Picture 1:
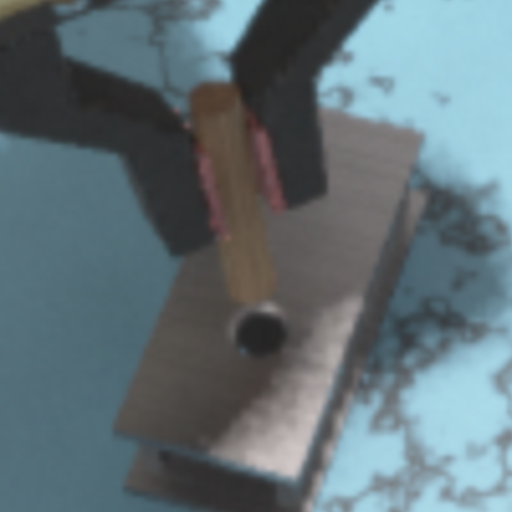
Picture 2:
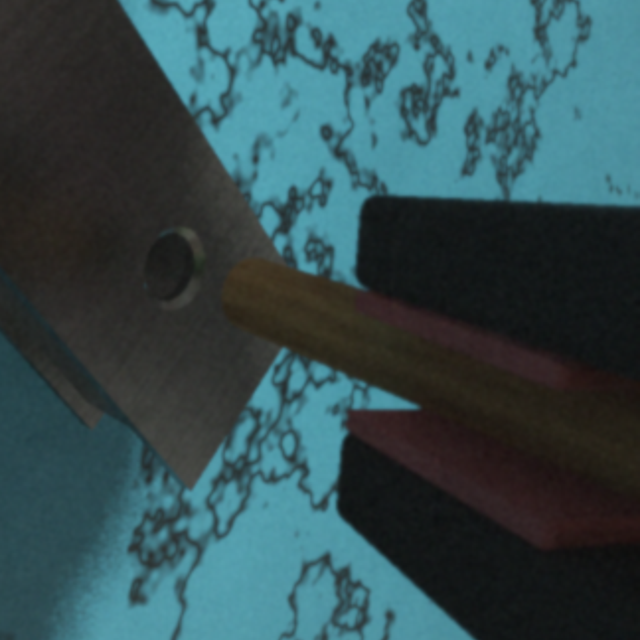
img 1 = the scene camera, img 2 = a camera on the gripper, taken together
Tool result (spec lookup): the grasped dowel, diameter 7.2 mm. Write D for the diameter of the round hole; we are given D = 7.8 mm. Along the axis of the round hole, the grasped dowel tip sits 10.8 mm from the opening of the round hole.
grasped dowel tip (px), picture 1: (252, 284)
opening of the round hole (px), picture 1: (260, 330)
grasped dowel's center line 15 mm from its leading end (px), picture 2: (391, 344)
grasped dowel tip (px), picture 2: (251, 293)
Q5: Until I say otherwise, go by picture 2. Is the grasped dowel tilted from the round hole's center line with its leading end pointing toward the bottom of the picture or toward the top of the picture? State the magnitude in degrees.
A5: 2.6° up
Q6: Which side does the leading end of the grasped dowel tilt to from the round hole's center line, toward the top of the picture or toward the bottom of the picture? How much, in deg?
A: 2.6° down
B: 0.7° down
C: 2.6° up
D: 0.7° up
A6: C
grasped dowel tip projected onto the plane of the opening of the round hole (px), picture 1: (257, 324)
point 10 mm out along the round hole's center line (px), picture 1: (255, 294)
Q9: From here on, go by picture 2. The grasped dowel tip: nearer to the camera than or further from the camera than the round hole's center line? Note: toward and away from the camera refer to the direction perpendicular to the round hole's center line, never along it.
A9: nearer
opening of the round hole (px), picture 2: (175, 268)
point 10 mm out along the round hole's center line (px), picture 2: (252, 291)
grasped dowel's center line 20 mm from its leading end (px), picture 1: (233, 192)
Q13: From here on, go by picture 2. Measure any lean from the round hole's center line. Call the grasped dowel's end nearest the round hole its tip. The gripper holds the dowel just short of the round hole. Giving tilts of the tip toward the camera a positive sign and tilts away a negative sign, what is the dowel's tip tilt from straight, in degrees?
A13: -9.1°
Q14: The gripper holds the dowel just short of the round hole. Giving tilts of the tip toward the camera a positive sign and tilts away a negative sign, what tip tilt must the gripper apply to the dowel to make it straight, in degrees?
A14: +9.1°
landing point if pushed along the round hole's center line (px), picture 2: (167, 268)
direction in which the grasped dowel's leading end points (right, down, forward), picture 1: [0.10, 0.72, 0.69]
